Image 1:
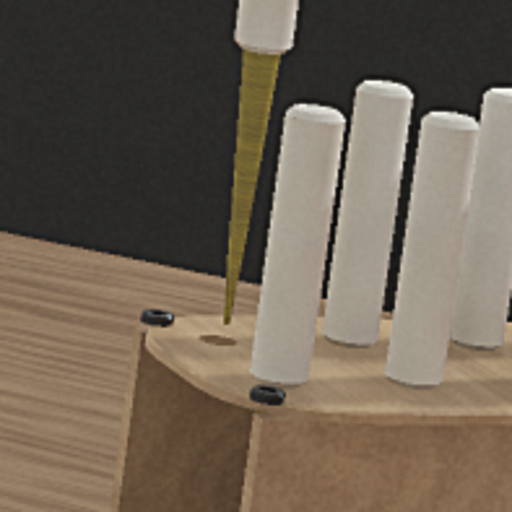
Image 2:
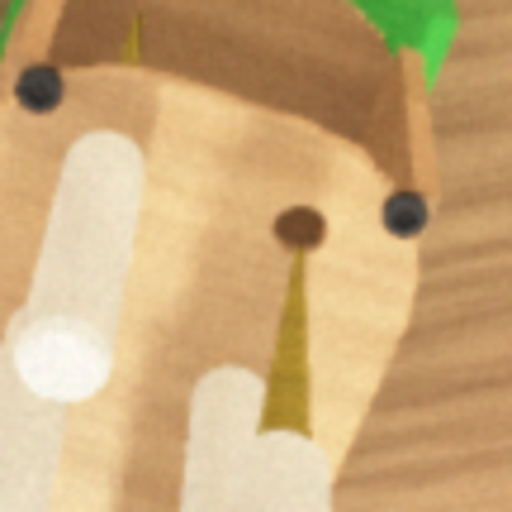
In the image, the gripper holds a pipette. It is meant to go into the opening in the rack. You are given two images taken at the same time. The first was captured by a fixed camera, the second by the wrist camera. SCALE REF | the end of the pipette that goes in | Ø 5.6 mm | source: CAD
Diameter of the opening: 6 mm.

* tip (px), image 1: (226, 323)
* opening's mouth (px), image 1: (217, 340)
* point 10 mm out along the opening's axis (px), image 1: (226, 276)
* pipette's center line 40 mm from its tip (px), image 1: (260, 67)
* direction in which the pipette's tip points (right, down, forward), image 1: [-0.13, 0.97, 0.19]
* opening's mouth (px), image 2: (300, 230)
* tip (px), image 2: (300, 252)
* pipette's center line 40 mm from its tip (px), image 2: (282, 450)
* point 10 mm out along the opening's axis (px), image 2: (299, 275)
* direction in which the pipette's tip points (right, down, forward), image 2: [0.06, -0.36, 0.93]
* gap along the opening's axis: 2.5 mm
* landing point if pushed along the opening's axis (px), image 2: (300, 241)
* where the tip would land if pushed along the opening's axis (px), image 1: (224, 339)
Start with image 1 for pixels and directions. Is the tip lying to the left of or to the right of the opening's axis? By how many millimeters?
right, 0.9 mm
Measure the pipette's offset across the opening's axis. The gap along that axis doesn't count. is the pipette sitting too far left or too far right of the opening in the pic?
too far right
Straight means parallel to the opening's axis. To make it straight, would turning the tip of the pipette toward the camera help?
Yes
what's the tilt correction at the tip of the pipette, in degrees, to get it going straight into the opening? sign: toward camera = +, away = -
+3°
